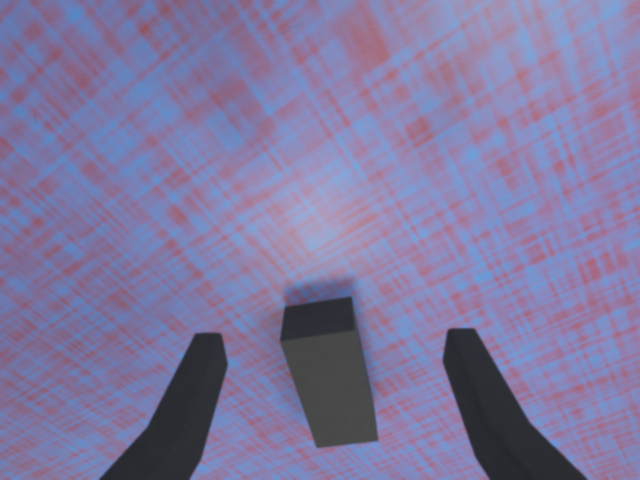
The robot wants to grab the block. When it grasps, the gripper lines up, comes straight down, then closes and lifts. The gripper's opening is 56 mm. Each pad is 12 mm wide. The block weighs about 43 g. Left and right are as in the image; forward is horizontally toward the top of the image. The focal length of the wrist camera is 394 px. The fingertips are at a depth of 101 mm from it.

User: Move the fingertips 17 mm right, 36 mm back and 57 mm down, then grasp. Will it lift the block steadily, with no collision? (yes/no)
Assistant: no

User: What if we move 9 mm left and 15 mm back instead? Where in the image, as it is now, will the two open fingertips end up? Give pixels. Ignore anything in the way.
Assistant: (199, 389) and (403, 386)

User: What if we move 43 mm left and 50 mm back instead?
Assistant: (111, 463) and (284, 461)

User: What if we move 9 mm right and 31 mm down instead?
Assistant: (274, 280) and (448, 276)

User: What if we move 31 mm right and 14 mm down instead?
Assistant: (342, 314) and (539, 310)

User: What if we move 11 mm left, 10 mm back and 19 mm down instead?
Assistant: (208, 328) and (388, 325)
